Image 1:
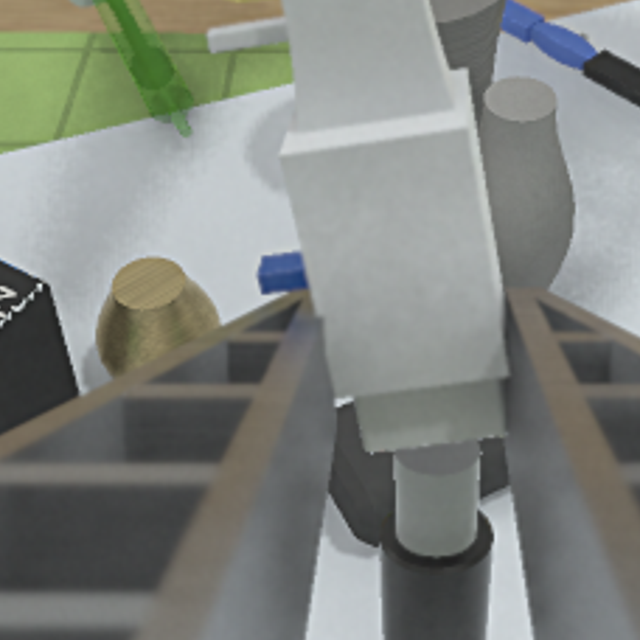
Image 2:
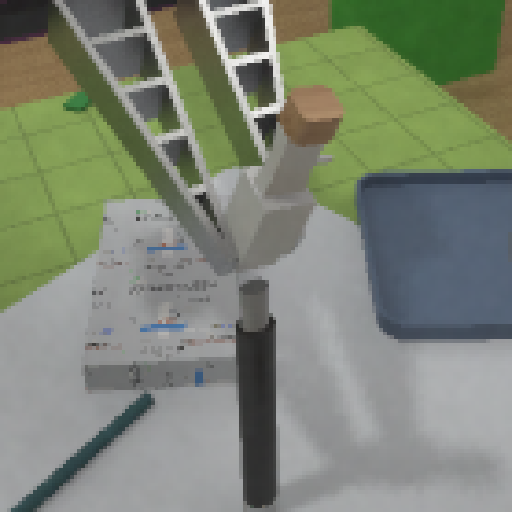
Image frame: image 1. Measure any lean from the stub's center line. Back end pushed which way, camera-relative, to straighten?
Toward the camera.

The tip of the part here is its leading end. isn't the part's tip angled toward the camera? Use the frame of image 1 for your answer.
yes

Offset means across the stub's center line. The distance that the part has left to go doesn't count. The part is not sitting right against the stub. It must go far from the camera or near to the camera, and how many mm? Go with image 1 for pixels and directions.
Far from the camera, by 3.7 mm.

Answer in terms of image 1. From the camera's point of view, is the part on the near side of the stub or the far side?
The near side.

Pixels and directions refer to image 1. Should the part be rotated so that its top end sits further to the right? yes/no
yes

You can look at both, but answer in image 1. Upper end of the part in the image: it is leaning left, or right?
left
